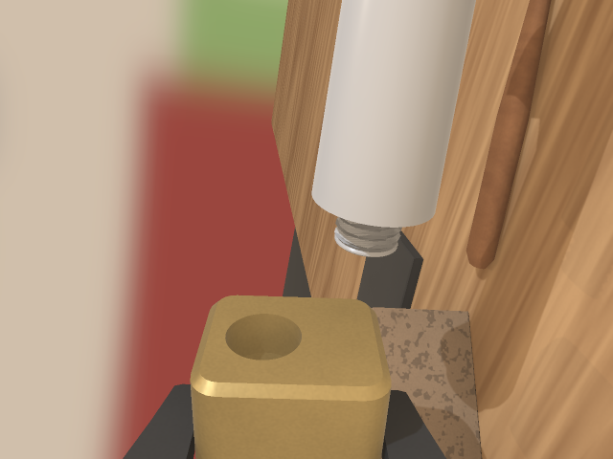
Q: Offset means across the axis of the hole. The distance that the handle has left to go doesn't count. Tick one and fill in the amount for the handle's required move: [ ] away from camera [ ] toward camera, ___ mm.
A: Toward camera, 20.0 mm
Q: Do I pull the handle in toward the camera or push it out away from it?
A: Pull it in toward the camera, 20.0 mm.
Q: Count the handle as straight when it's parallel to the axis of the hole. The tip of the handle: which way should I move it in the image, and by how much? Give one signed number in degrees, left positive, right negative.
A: -4°
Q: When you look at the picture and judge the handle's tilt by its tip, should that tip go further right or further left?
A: The tip should go further right.
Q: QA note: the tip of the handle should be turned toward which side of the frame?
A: Right
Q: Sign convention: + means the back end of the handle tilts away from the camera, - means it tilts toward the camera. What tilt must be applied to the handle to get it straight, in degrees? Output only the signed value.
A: +2
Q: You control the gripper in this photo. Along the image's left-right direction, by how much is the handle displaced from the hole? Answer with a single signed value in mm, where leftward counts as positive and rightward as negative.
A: -22.3 mm
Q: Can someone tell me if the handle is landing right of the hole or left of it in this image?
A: It's landing right of it.
